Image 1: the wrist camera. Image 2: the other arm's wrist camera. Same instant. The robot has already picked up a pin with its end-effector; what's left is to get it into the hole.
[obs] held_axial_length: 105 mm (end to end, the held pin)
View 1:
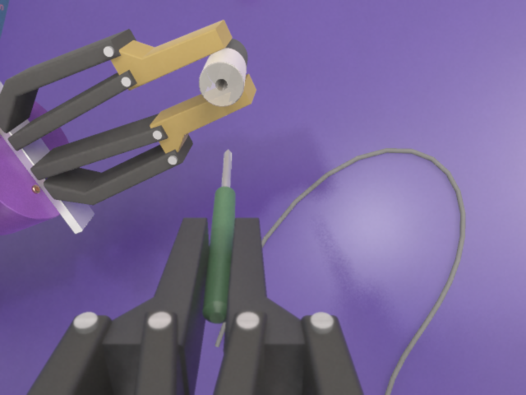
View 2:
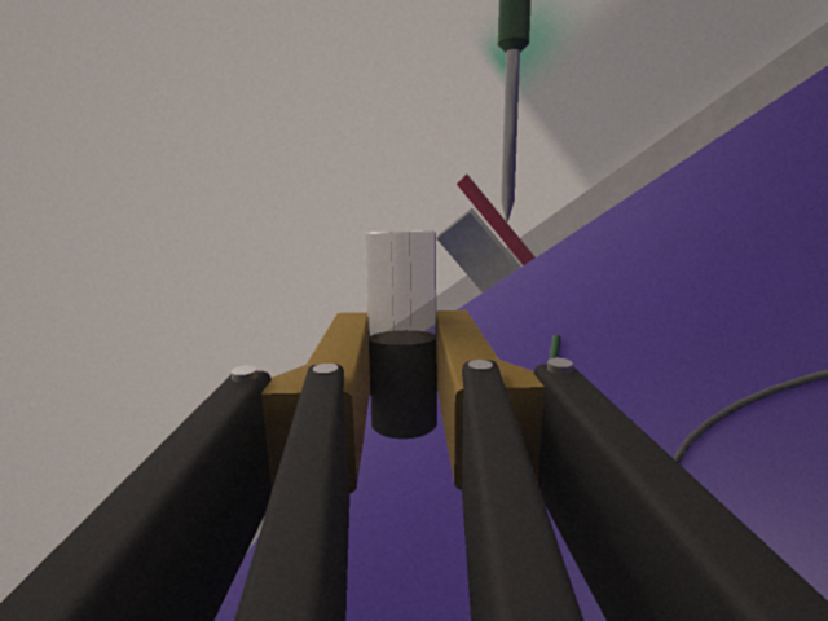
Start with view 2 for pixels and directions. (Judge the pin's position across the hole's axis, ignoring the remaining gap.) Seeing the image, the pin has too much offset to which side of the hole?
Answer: The right

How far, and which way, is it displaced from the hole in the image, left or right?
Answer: 27.4 mm right

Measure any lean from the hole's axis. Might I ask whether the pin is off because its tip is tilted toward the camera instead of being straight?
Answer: Yes

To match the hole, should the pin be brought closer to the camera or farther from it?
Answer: Farther

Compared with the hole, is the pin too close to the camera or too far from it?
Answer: Too close
